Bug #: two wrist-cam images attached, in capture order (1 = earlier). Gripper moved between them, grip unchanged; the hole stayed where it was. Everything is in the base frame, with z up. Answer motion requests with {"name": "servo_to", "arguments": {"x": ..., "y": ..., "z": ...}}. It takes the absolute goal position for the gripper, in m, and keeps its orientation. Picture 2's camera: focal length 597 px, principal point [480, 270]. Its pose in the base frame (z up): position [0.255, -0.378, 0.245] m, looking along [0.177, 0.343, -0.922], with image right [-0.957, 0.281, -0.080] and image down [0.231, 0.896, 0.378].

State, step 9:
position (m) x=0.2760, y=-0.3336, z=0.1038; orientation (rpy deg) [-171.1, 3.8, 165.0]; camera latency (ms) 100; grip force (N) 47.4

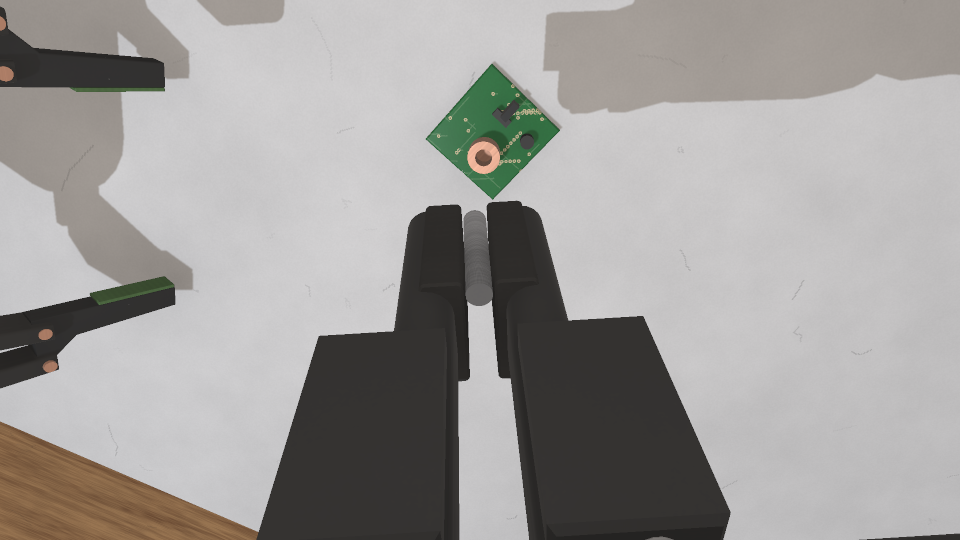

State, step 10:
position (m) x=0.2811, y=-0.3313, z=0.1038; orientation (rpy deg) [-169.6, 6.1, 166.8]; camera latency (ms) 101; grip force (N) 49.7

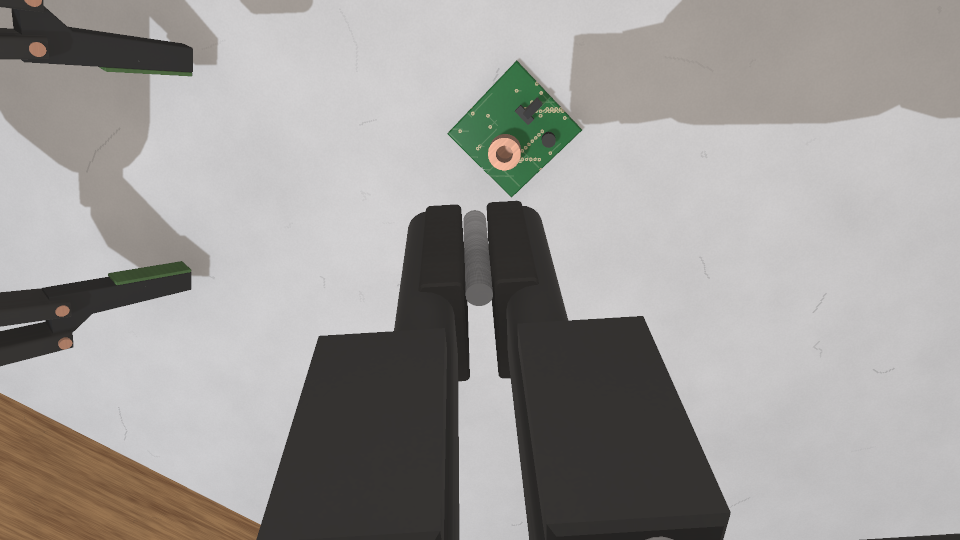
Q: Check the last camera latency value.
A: 101 ms

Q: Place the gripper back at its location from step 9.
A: {"name": "servo_to", "arguments": {"x": 0.2760, "y": -0.3336, "z": 0.1038}}

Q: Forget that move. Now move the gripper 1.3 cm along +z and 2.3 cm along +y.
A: {"name": "servo_to", "arguments": {"x": 0.2811, "y": -0.3083, "z": 0.1168}}
